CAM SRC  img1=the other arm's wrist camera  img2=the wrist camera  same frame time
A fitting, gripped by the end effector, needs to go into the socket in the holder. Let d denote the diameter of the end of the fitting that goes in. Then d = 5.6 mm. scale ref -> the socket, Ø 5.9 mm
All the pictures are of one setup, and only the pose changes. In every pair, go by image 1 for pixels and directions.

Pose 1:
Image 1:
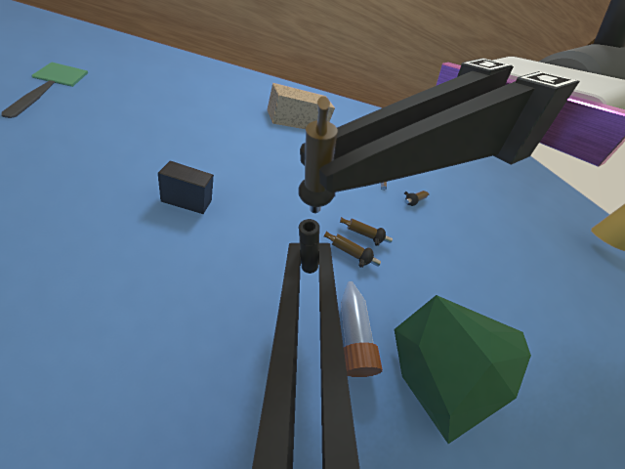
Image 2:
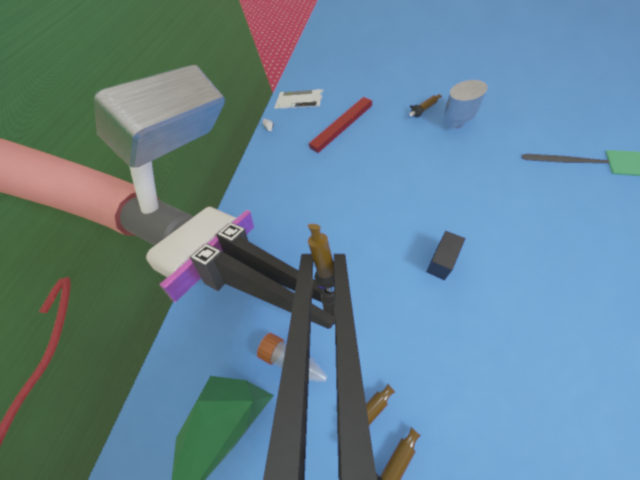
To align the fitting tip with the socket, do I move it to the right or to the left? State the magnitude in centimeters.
0.30 cm left
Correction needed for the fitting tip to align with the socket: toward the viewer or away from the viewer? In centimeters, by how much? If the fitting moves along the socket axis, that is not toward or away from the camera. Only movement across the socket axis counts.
0.42 cm toward
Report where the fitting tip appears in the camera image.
[315, 208]
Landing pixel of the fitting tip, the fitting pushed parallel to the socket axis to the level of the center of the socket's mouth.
[315, 219]

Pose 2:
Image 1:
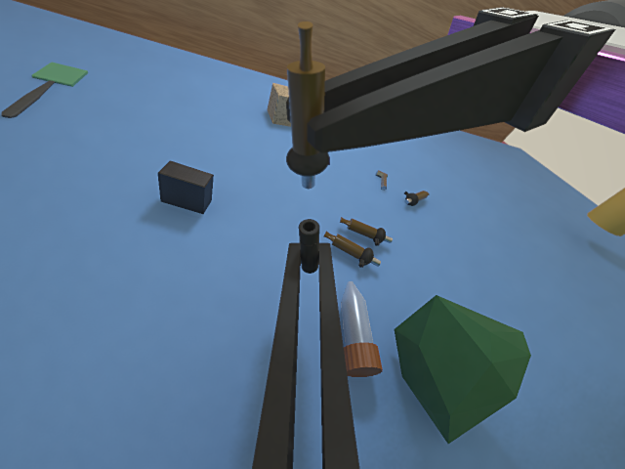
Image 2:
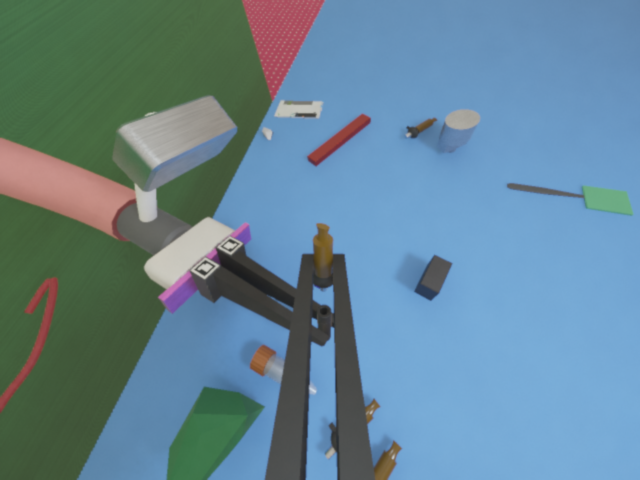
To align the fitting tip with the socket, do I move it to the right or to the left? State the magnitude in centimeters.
0.00 cm
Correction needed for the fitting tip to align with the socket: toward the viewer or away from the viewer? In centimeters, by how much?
0.00 cm
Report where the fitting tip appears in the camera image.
[308, 184]
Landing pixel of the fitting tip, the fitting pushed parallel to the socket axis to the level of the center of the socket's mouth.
[309, 226]

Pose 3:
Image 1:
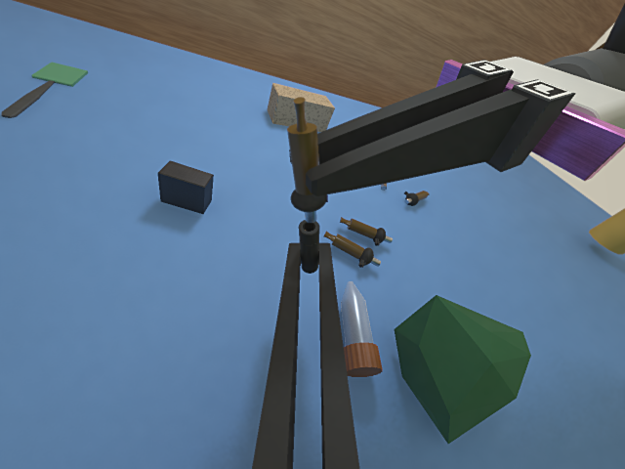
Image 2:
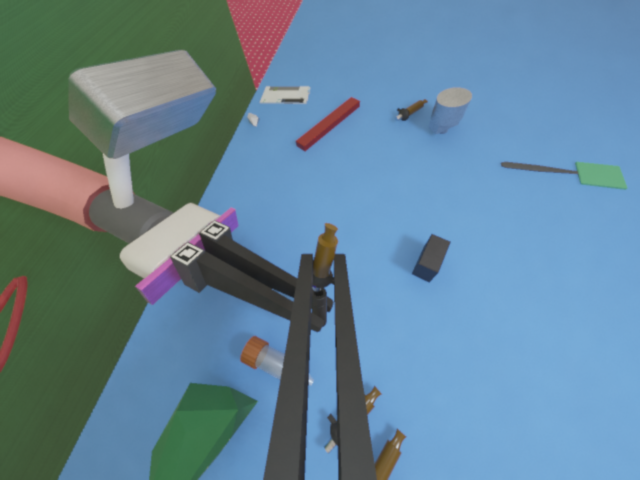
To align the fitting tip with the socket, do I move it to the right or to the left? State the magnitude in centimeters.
0.10 cm left
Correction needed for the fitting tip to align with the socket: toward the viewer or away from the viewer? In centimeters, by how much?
0.06 cm away
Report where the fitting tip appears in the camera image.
[311, 219]
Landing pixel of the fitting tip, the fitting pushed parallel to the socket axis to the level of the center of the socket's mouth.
[311, 227]

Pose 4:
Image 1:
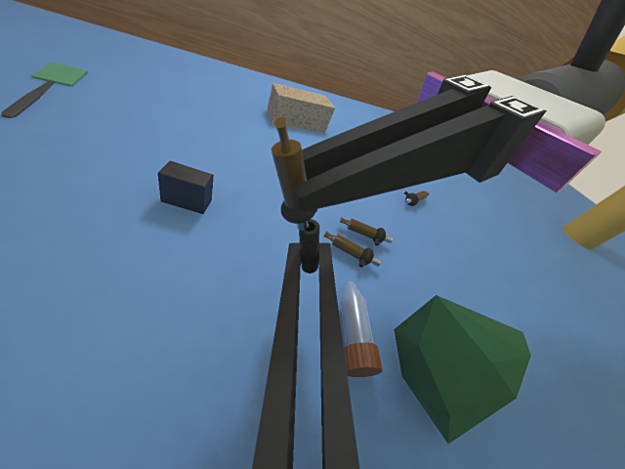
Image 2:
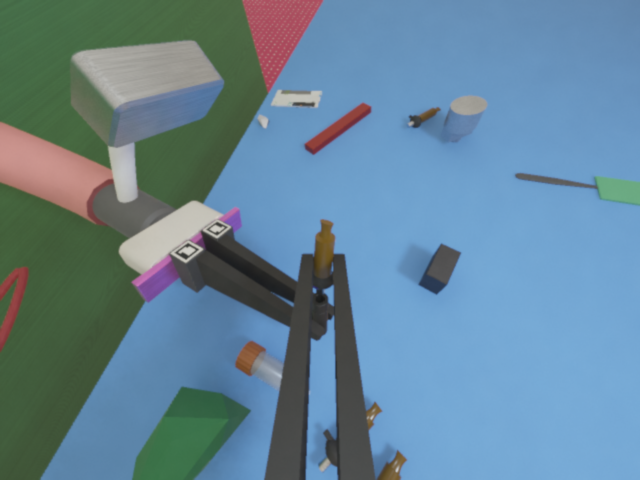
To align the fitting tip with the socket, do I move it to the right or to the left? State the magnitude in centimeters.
0.33 cm right
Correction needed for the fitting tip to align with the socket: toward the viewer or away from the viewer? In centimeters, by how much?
0.14 cm away
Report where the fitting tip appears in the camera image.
[302, 226]
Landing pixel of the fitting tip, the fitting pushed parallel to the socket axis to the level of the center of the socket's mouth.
[302, 228]
